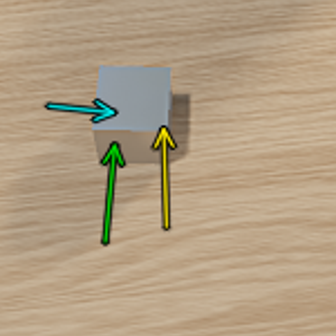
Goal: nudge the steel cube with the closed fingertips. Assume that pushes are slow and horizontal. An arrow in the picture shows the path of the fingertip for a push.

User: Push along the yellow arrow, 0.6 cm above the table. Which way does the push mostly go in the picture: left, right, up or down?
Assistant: up

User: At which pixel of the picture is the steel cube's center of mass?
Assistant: (134, 115)

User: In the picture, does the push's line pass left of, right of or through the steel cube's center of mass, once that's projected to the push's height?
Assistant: Right of it

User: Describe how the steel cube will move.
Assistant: It slides, and turns counterclockwise by about 30° (seen from above).
